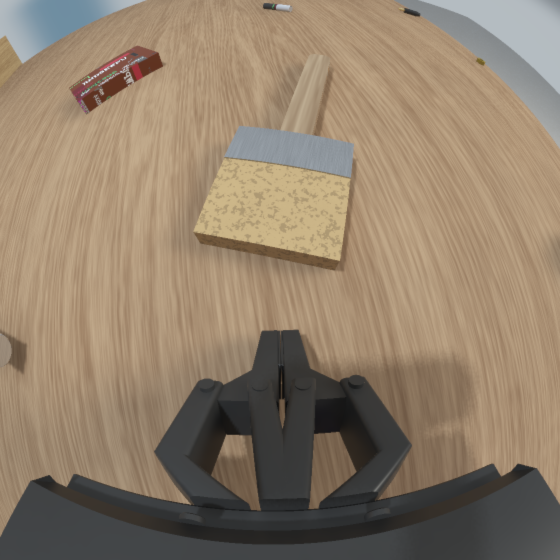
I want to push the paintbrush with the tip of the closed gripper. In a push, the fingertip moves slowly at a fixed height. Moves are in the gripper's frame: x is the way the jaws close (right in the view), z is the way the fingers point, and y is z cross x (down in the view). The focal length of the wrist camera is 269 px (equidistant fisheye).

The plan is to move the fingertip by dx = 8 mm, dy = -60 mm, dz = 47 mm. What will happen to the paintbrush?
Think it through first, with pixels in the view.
The push goes from [280, 347] to [293, 188].
In the view, it goes mostly up.
The center of mass is at [294, 144].
The push's line passes through the center of mass.
Pushing up, through the center of mass, slides it with almost no turn.
Answer: It slides along with almost no turn.
